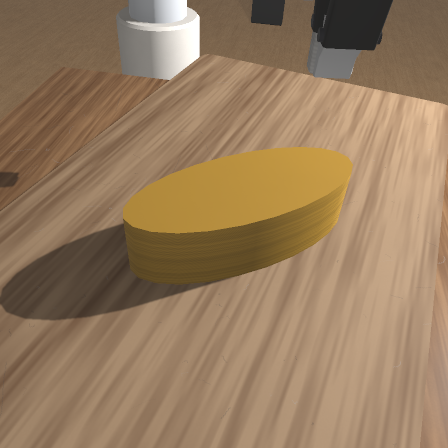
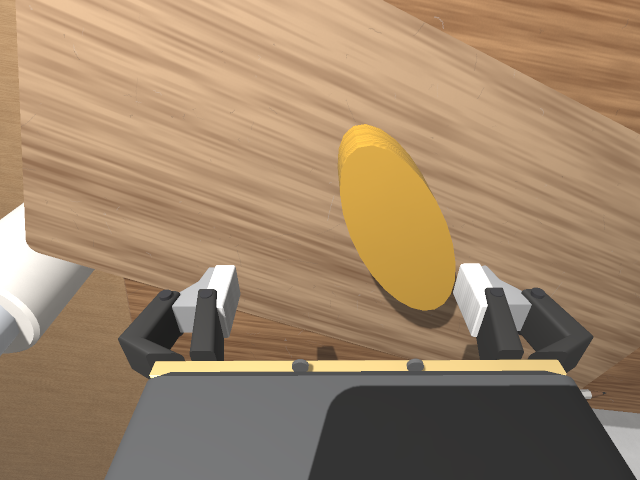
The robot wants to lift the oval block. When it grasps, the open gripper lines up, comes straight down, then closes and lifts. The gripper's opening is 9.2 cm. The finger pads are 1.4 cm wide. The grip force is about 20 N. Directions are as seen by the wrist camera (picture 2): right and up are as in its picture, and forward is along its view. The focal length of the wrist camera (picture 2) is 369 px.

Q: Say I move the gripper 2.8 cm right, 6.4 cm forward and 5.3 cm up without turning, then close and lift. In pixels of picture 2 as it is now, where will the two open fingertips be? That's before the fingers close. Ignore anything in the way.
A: (309, 179) and (463, 178)

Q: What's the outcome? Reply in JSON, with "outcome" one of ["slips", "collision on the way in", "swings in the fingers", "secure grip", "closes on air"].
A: {"outcome": "secure grip"}

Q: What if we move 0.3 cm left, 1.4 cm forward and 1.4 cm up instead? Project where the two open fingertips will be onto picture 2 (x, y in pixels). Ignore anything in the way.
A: (238, 247) and (438, 246)

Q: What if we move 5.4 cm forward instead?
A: (259, 269) and (420, 268)

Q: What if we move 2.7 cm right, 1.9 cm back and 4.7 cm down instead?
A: (299, 411) and (547, 411)

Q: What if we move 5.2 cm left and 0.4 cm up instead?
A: (116, 270) and (333, 269)
